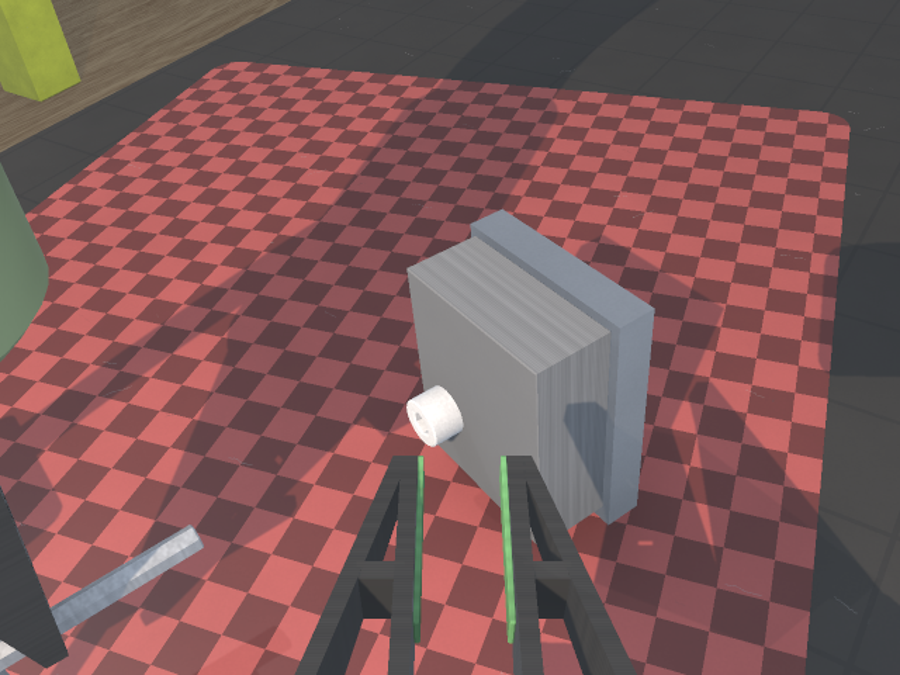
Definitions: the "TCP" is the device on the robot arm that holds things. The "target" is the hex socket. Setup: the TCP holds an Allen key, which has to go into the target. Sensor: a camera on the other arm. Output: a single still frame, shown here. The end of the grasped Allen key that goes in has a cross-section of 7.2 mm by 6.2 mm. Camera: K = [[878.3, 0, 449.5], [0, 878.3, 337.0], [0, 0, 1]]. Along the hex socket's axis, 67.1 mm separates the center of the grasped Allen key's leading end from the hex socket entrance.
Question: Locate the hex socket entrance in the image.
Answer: (420, 424)

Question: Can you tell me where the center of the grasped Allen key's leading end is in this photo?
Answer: (198, 535)

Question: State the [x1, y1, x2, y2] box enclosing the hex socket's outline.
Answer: [413, 413, 427, 434]

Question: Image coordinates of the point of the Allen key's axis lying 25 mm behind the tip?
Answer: (106, 590)

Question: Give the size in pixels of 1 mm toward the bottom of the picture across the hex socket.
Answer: 3.5

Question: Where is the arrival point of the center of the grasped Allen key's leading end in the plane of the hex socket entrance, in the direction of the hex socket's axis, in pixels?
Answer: (413, 415)

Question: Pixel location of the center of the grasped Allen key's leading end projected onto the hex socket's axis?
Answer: (204, 546)

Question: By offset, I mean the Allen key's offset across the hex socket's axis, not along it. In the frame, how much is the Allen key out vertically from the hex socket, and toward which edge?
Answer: 3 mm, toward the top edge

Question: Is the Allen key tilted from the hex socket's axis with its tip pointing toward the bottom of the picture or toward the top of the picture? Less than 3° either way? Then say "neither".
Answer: neither

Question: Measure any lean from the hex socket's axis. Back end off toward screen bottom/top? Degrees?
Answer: Toward screen bottom, 2°

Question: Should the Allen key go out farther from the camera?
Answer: No

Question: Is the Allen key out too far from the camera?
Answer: Yes

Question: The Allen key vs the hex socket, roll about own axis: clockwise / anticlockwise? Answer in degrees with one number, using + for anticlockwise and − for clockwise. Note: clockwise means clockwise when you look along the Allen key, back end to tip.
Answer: 2
